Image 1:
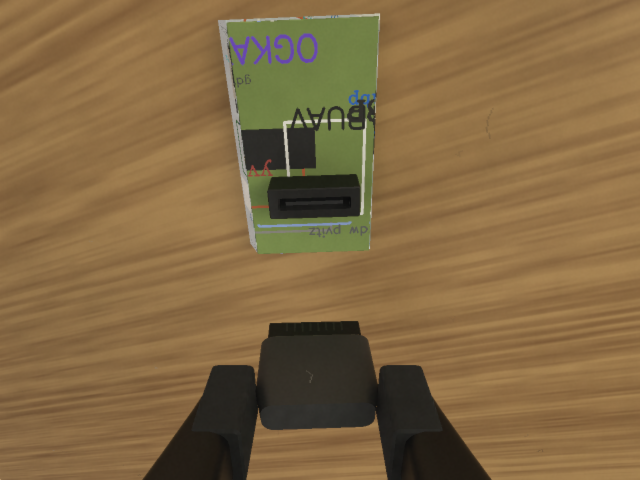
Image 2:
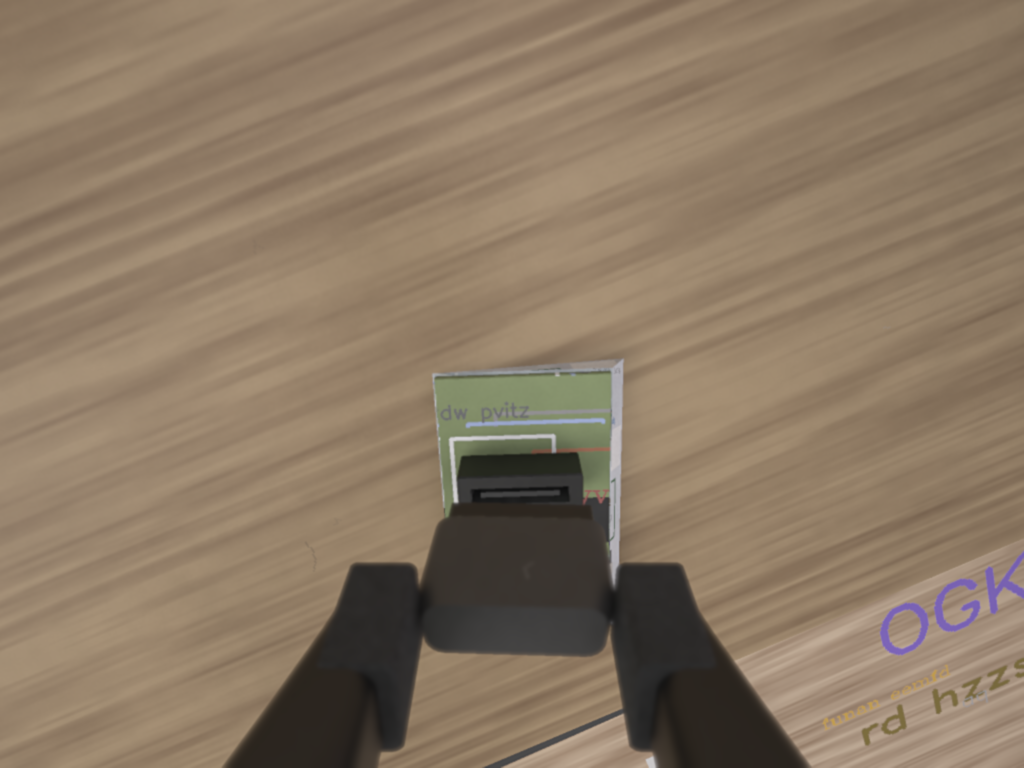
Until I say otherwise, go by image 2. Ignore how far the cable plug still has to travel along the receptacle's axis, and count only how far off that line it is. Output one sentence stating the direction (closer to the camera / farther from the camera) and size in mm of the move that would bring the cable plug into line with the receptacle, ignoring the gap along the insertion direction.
Move it 19.5 mm farther from the camera.
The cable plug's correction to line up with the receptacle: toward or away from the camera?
Away
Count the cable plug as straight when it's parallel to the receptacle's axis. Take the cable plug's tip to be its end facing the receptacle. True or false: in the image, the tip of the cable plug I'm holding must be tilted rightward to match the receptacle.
False
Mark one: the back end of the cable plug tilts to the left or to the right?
left
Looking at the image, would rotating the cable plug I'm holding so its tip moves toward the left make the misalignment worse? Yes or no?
No
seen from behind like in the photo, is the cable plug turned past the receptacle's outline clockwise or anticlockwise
clockwise
